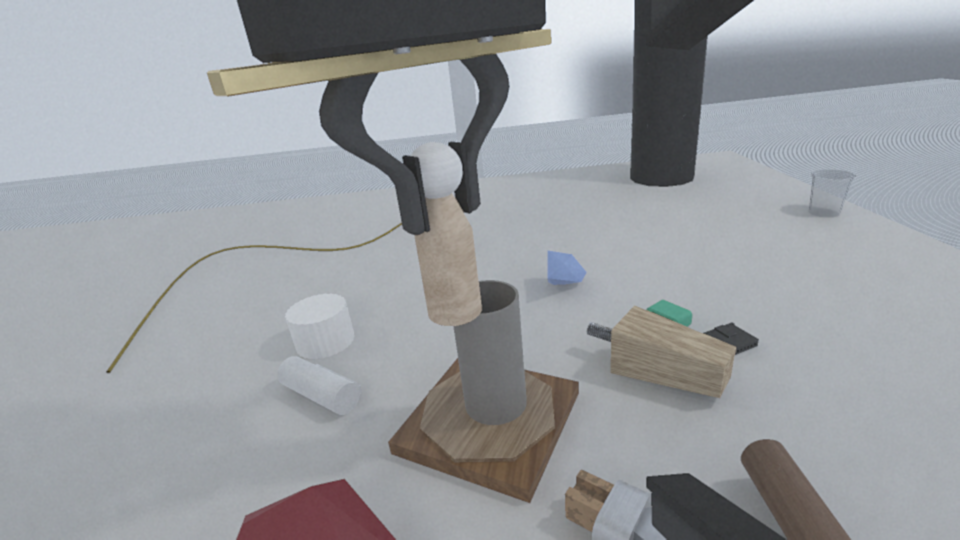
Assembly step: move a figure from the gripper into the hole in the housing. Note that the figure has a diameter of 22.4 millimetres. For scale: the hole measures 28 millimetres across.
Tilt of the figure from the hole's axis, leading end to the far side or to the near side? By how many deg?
0 degrees

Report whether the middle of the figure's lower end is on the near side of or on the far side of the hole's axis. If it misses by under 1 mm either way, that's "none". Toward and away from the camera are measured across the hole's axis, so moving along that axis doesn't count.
Near side

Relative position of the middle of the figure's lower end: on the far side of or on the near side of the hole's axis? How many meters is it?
Near side, 0.0099 m
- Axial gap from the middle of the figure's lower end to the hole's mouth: 0.0002 m

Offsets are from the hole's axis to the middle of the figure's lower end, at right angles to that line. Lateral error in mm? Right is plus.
-13.1 mm

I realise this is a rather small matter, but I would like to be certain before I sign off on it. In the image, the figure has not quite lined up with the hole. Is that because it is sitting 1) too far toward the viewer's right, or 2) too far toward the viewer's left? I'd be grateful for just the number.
2
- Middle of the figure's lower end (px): (455, 311)
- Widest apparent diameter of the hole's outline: 64 px
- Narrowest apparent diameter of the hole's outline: 31 px
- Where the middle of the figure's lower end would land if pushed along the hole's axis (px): (455, 312)
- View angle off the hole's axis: 60 degrees
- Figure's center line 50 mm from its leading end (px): (438, 196)
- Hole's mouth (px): (484, 296)
